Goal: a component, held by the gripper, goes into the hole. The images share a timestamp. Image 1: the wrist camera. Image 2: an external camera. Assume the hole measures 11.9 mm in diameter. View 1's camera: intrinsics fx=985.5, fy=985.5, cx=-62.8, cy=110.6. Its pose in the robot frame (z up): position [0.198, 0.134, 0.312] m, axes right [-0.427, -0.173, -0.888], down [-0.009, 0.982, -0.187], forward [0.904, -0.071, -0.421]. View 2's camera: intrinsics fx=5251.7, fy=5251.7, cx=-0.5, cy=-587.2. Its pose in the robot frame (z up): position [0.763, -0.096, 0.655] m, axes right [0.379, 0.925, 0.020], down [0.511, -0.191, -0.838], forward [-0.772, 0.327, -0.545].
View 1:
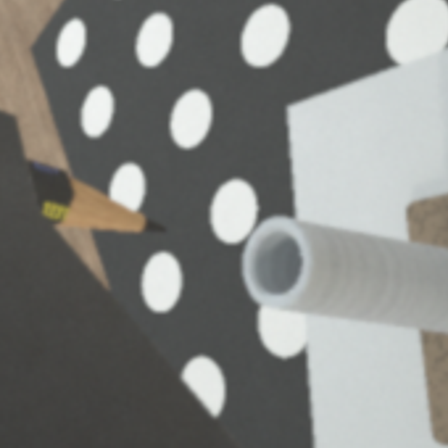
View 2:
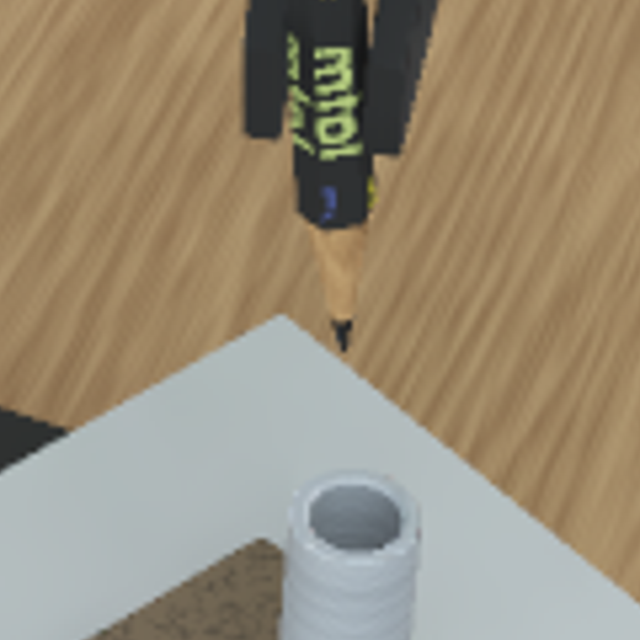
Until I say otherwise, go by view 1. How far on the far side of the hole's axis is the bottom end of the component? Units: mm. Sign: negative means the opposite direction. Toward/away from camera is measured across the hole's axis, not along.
-1.8
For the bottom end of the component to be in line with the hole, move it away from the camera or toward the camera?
away
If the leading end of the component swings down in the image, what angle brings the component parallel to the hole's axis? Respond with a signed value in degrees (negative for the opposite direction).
-5
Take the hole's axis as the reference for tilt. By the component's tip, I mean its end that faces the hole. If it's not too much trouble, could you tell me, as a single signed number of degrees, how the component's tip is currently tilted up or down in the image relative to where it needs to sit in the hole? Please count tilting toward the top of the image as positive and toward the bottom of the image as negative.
-5°
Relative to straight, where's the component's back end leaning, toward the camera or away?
It's leaning toward the camera.
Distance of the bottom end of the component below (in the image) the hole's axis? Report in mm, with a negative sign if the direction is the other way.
-2.4
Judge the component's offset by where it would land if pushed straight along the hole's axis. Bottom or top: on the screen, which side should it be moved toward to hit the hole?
bottom
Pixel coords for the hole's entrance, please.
(274,262)
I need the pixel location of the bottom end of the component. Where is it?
(164,230)
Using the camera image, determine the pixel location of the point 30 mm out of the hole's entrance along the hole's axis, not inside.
(144,241)
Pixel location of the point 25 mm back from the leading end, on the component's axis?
(47,196)
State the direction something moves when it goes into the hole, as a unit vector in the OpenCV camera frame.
[0.89, 0.19, 0.42]
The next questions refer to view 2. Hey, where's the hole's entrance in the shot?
(355,514)
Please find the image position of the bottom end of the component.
(343,348)
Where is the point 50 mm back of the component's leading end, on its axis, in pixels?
(327,35)
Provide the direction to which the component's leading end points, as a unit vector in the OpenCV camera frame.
[0.07, 0.84, 0.53]
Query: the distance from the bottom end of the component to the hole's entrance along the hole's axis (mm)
27.7 mm
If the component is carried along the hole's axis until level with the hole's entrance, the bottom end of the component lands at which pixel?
(331,509)
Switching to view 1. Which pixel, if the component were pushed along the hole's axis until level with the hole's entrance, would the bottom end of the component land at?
(284,250)
